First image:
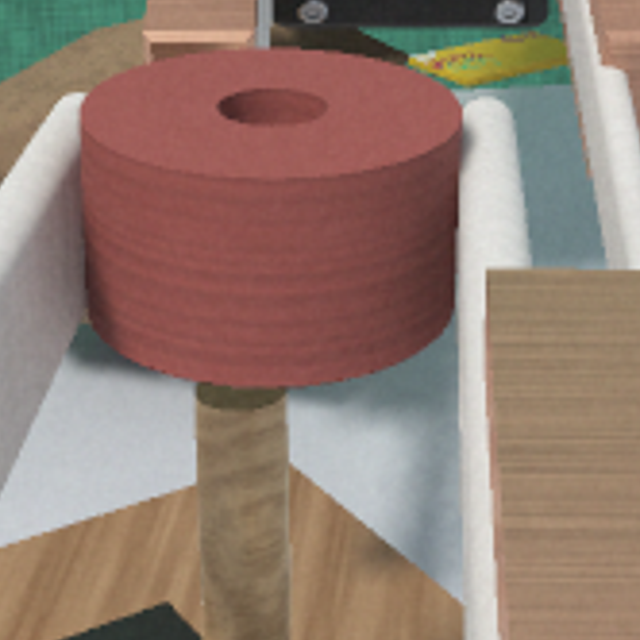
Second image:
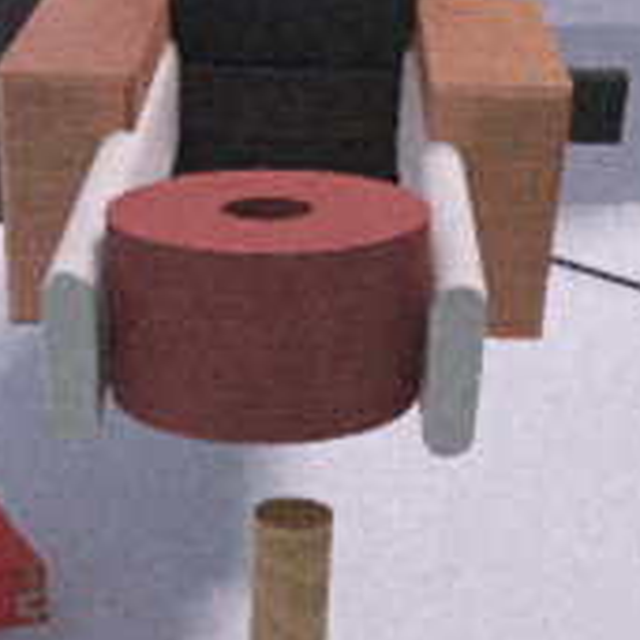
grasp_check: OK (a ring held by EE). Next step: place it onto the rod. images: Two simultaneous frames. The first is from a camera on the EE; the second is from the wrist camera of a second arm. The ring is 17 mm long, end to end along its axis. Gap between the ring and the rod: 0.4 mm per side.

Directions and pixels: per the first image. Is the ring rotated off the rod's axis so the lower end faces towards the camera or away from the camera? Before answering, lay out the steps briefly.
If it were straight, the ring would be seen about 66° from end-on
It's seen about 64° from end-on
Its tail end leans 66 - 64 = 2° towards the camera, so its lower end points away from the camera
=> Away
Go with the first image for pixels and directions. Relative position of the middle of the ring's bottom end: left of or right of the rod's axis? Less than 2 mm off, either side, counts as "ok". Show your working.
Lower end at [272, 300], rod at [240, 389]
Gap along the axis ≈ 10.2 mm
Pushed straight on, it lands at [274, 414]
Its miss has a component of 33.1 px right
Scale that way ≈ 12.04 px/mm
Offset = 33.1 / 12.04 = 2.7 mm
=> Right
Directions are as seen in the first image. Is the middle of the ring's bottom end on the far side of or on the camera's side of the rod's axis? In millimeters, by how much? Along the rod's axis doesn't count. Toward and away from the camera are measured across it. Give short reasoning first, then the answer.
The first image: lower end at [272, 300], rod at [240, 389]
The second image: lower end at [265, 391], rod at [293, 512]
Let g be the gap along the axis, d the offset away from the first image's camera, and s the offset to the right in the first image
s ≈ 2.7 mm
In the first image it looks 6.9 mm out along the axis: 0.89 g + 0.46 d = 6.9
In the second image it looks 11.1 mm out along the axis: 0.91 g - 0.4 d - 0.04 s = 11.1
Solving: g = 10.2 mm, d = -4.8 mm
=> Camera's side, 4.8 mm
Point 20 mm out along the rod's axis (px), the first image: [235, 167]
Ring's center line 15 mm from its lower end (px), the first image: [272, 126]
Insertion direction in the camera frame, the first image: [-0.01, 0.95, 0.31]
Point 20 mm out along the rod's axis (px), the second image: [303, 304]
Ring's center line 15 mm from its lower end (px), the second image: [267, 227]
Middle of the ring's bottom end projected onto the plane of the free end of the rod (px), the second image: [261, 493]
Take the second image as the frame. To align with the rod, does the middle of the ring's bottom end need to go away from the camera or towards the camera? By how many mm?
Towards, 4.4 mm
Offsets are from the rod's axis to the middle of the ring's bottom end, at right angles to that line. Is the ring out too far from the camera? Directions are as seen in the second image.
Yes
